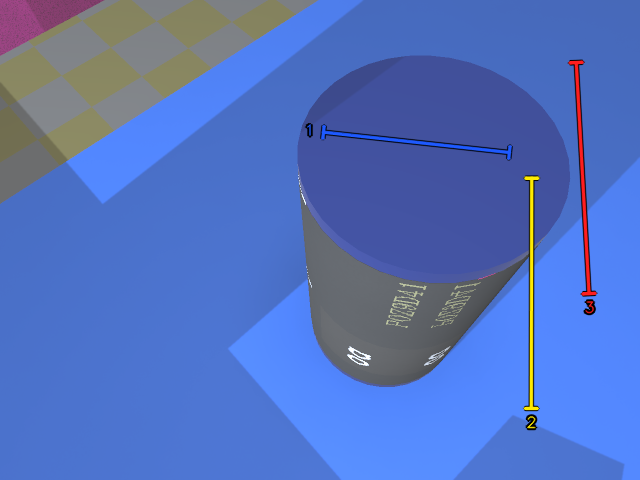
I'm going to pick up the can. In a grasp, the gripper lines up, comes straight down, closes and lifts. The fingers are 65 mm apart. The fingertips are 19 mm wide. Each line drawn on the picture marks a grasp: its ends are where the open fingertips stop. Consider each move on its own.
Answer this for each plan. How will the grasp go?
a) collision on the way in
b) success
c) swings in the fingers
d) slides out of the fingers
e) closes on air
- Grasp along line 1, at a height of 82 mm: d
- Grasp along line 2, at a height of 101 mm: a
